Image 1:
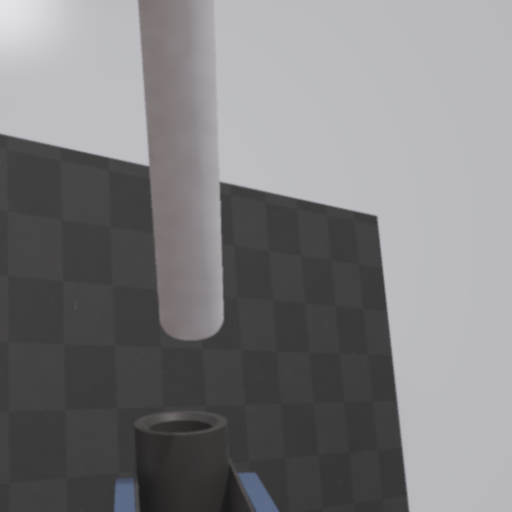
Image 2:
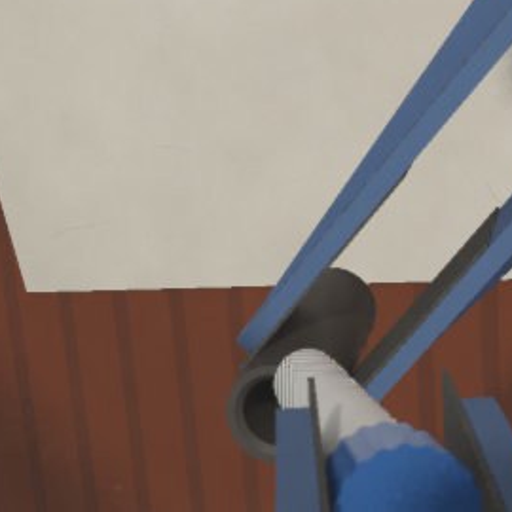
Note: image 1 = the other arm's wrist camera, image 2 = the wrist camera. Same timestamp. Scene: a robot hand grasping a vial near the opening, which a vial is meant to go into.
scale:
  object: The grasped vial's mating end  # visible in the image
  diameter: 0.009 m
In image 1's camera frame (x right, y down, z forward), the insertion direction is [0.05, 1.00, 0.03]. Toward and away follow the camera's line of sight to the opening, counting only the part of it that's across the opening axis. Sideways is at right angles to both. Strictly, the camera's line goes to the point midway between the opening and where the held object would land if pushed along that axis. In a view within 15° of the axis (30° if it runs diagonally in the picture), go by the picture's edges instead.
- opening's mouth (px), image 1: (180, 422)
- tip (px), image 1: (191, 325)
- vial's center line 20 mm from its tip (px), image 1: (185, 194)
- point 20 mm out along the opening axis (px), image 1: (174, 299)
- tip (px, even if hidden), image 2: (307, 382)
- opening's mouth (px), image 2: (276, 415)
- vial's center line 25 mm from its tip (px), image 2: (324, 405)
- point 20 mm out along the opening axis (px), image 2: (242, 476)
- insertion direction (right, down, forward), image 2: [0.19, -0.14, 0.97]
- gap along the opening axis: 17.8 mm
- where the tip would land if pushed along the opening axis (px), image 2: (332, 334)
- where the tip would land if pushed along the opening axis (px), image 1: (197, 449)
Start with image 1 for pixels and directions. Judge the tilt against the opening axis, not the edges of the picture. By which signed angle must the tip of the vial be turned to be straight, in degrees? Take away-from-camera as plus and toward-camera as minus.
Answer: -23°
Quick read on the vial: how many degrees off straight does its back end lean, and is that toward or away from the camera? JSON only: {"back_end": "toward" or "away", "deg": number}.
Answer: {"back_end": "toward", "deg": 23}
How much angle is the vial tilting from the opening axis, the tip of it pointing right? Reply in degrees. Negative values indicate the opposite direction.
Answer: 0
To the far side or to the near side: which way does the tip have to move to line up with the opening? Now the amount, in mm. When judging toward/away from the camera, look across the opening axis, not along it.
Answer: 15.2 mm to the far side
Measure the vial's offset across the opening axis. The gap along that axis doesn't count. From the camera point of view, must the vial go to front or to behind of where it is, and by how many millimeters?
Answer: To behind, 15.2 mm
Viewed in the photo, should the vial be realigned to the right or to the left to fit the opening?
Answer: Left
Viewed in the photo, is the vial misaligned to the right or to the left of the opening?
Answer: Right
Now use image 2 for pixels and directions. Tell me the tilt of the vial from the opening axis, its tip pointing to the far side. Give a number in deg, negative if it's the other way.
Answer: 22
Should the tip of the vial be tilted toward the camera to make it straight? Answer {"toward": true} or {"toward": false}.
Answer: {"toward": true}
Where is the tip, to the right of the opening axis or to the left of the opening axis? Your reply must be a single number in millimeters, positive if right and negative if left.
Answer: 1.8
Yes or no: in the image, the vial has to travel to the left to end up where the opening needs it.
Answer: Yes
